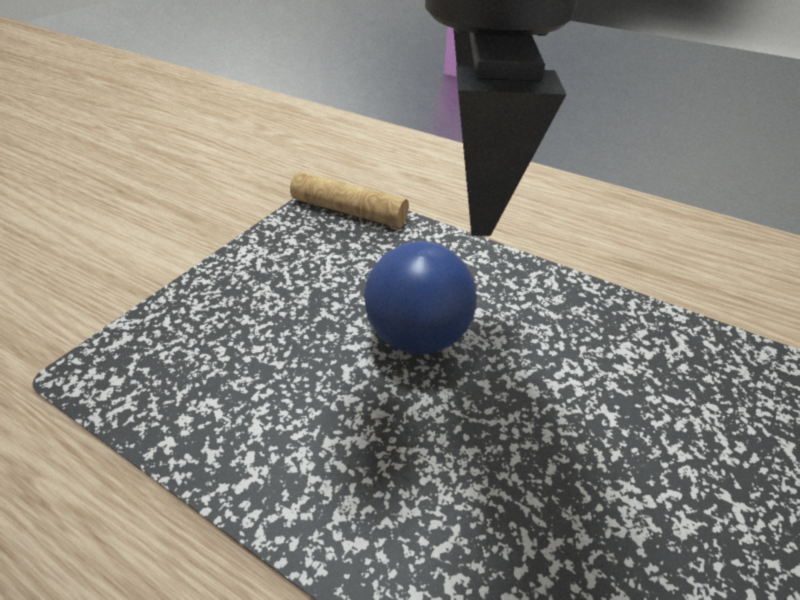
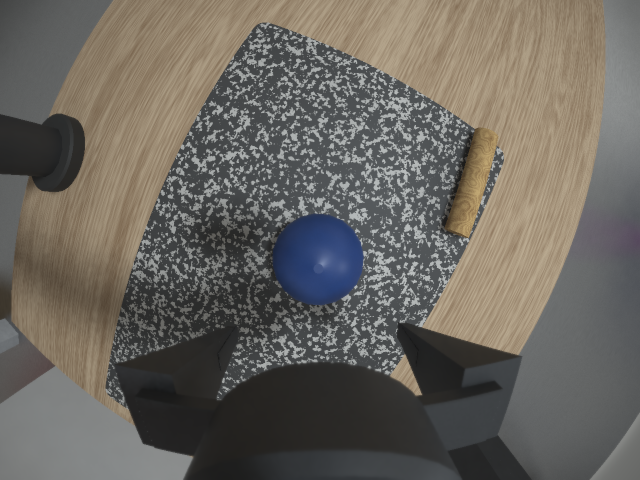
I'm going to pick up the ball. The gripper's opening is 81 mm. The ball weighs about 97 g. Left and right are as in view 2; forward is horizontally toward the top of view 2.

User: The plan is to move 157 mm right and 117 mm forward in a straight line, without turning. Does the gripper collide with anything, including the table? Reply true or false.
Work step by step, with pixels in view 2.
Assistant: Path of the gripper's tip: (317, 333) to (565, 129)
Height above the table: 113 mm to 113 mm
Nothing is in the way.
Answer: false
